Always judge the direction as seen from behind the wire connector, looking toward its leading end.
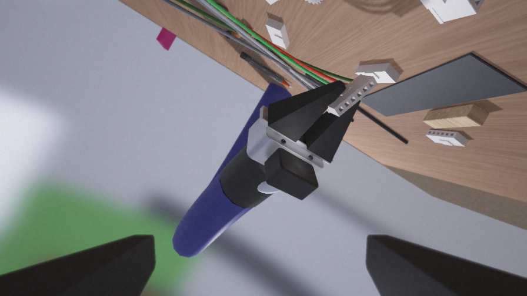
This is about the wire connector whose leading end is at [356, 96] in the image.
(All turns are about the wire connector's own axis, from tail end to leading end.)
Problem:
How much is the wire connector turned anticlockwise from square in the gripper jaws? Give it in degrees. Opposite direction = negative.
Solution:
18

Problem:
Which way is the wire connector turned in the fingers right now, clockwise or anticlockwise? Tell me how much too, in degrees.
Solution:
Anticlockwise, 18 degrees

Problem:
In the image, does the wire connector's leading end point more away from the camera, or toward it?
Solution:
Toward
